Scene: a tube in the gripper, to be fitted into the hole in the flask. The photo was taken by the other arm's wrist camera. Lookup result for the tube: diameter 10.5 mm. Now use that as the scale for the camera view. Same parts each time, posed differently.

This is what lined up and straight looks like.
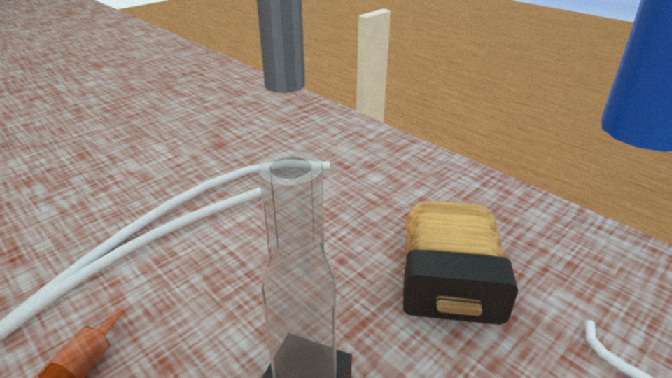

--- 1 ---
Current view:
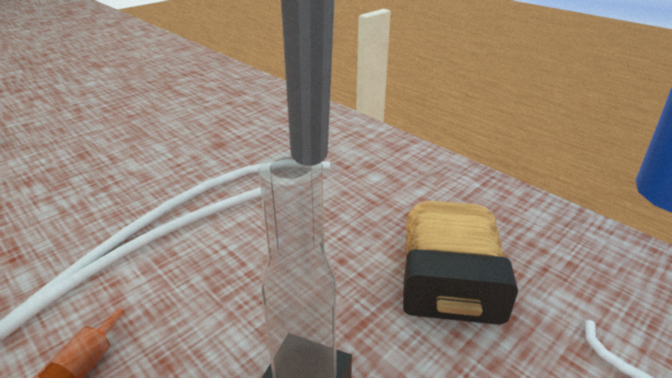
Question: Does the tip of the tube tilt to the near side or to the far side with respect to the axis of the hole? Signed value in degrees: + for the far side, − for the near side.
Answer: 22
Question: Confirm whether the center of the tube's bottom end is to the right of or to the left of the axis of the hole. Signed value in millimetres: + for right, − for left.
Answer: 5.5
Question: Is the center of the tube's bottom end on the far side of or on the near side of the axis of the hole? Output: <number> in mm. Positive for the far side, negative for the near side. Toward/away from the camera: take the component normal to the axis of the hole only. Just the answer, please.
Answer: -1.5
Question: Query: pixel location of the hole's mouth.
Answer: (290, 167)
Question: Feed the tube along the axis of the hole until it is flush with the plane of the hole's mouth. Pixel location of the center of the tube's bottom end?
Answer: (309, 168)

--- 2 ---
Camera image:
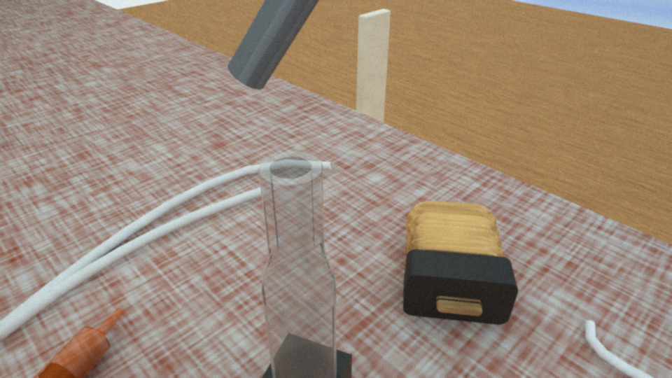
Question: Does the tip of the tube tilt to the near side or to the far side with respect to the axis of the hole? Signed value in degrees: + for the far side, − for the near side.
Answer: 7
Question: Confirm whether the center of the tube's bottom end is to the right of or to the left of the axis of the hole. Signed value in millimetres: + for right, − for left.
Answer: -9.7
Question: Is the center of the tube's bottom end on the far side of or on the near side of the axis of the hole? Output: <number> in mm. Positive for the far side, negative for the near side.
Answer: 2.4
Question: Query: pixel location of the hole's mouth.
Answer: (290, 167)
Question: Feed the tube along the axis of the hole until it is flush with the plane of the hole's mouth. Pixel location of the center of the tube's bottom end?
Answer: (256, 165)

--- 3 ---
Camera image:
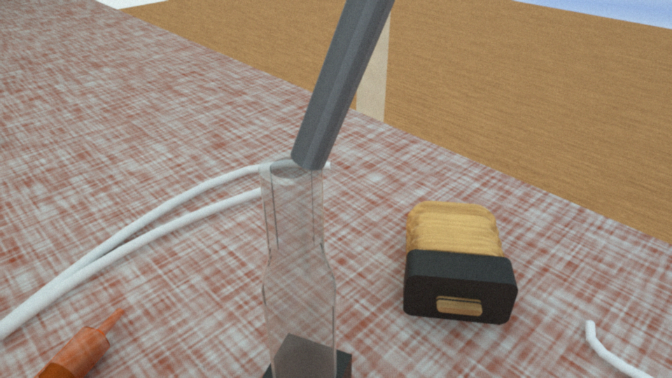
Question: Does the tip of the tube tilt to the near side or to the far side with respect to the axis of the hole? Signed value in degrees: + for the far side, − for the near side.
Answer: 5
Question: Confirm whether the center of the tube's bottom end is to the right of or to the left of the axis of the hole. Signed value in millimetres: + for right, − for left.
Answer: 5.1
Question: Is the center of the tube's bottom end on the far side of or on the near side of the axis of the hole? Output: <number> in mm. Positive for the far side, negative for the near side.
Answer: 0.6
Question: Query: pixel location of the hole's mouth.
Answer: (290, 167)
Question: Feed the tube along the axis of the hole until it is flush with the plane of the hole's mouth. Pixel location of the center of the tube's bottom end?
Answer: (308, 165)

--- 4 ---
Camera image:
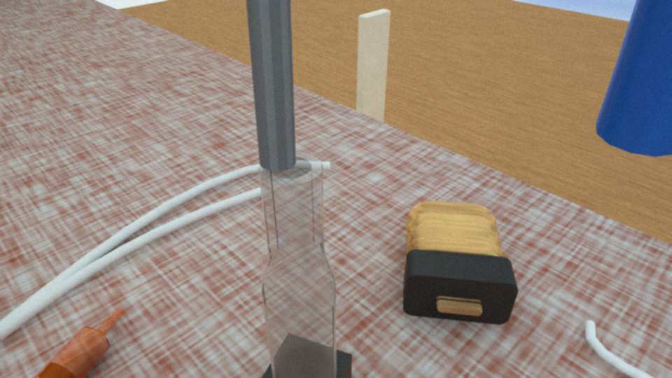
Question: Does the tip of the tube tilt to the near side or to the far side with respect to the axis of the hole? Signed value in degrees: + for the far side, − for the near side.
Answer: -2
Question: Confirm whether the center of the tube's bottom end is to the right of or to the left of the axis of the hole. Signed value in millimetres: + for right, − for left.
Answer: -3.6
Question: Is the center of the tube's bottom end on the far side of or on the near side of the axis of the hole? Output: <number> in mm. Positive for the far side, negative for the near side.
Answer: 0.9
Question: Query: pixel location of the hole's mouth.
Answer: (290, 167)
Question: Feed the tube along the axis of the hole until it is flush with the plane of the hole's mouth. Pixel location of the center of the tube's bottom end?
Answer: (278, 166)
